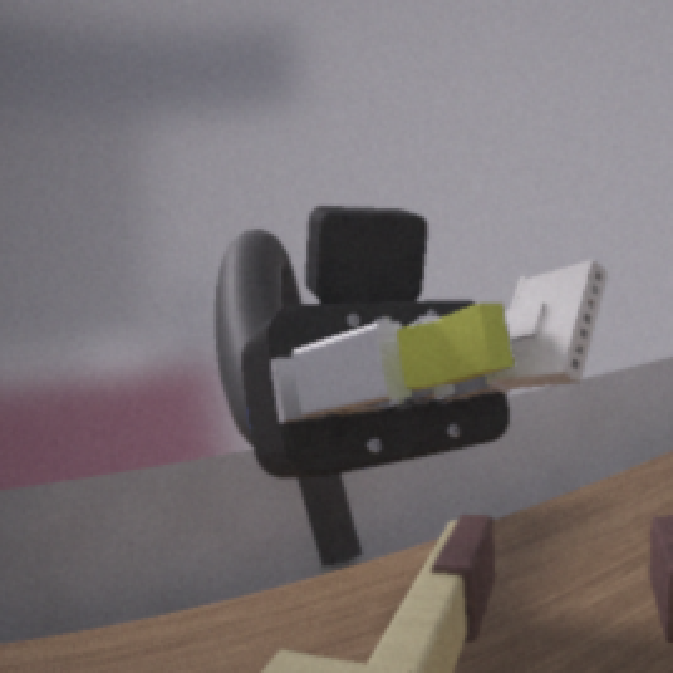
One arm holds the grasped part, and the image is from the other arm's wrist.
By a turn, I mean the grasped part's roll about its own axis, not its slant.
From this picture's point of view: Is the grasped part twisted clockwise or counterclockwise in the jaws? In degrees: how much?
clockwise, 31 deg

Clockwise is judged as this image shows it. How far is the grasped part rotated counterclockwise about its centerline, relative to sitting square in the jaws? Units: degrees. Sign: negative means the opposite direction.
-31

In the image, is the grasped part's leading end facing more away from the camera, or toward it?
toward
